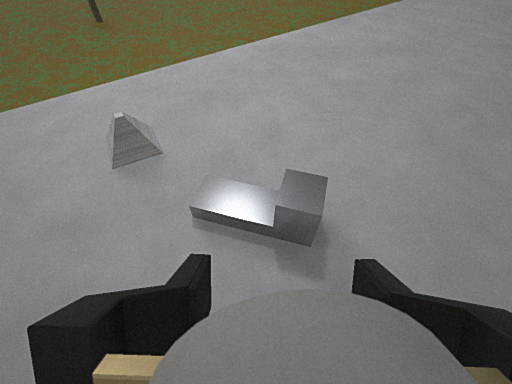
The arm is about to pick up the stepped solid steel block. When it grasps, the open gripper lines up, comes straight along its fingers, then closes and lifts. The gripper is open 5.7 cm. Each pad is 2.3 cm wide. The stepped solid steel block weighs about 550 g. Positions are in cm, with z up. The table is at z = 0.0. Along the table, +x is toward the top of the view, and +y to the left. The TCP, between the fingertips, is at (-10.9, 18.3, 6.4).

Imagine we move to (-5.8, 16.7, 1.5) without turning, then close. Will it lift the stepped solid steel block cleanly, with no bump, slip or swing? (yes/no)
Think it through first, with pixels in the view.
Open fingertips: (252, 231) and (336, 234)
Their height above the table: 1.5 cm
Way in: clear.
The fingers overlap it by 1.2 cm from their tips.
Width at the pads: 2.9 cm
Once gripped, the pads press on it about 5° from head-on.
Weight: about 550 g
Center of mass: (269, 206)
The pads can hold that.
Answer: yes

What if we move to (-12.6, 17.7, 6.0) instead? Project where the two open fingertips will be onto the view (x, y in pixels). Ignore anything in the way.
(222, 327) and (372, 332)

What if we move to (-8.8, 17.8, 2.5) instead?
(232, 268) and (331, 271)

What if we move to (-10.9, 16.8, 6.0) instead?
(248, 284) and (384, 288)
